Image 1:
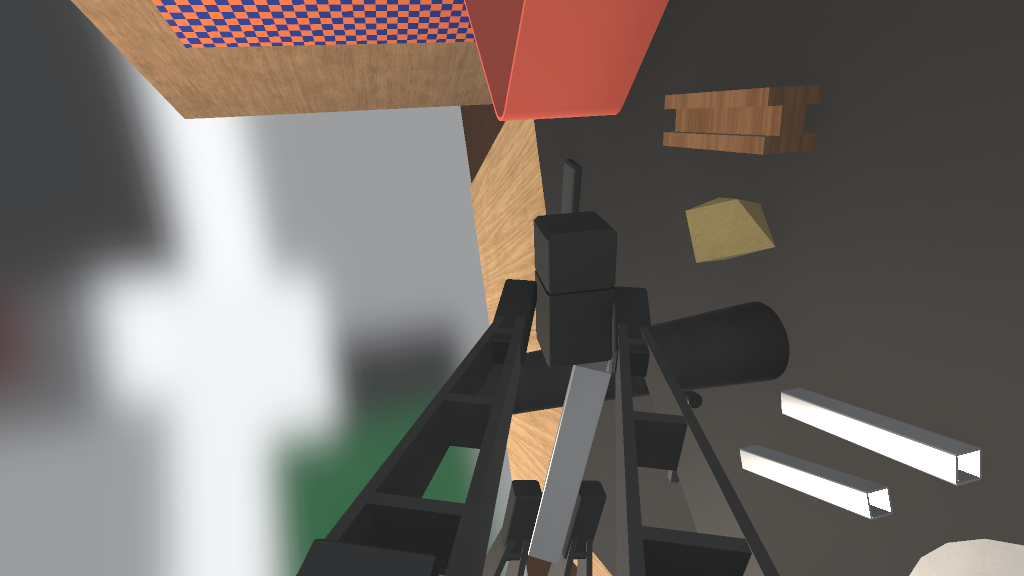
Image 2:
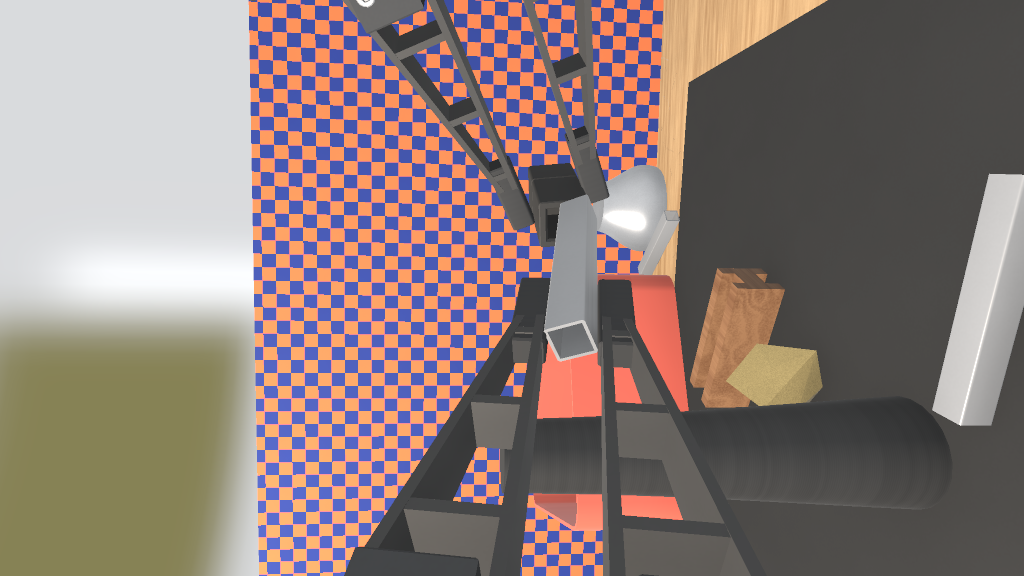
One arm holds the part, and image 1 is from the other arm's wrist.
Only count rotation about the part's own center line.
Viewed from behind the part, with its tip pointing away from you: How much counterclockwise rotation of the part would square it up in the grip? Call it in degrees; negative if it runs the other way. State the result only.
-21.0
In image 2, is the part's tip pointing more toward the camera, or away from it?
Away
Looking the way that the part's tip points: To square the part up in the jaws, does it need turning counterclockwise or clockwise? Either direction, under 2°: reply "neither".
Clockwise
